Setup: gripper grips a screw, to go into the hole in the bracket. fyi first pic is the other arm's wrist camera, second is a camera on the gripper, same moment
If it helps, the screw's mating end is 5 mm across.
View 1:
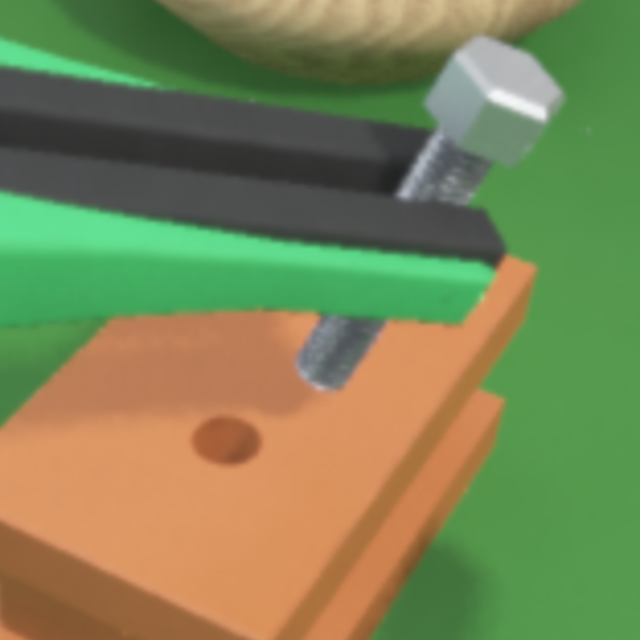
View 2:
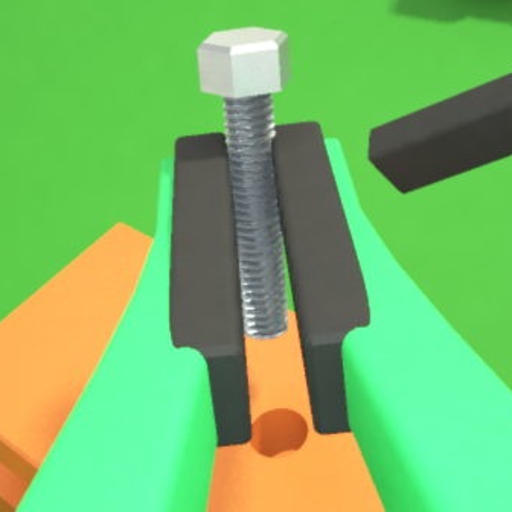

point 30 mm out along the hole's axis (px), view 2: (218, 214)
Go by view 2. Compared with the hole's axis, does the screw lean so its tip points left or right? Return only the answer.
left
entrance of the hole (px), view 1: (226, 440)
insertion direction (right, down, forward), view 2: [0.20, 0.78, 0.60]
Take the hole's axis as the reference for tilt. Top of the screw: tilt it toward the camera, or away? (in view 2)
Toward
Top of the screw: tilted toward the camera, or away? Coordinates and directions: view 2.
Away
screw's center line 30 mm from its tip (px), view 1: (506, 82)
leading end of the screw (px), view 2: (265, 329)
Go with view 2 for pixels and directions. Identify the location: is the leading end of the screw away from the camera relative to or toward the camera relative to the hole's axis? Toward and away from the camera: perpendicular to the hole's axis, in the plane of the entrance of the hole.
away
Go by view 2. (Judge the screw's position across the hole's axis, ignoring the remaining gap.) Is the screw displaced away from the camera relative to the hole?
Yes
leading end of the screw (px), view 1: (320, 371)
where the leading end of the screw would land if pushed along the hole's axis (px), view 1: (313, 430)
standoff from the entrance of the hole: 7 mm
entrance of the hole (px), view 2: (278, 432)
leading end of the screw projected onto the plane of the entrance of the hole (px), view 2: (276, 373)
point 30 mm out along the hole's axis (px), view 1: (244, 138)
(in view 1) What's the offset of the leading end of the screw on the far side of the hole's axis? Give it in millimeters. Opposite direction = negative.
2
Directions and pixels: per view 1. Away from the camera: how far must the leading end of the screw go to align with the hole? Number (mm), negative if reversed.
-2
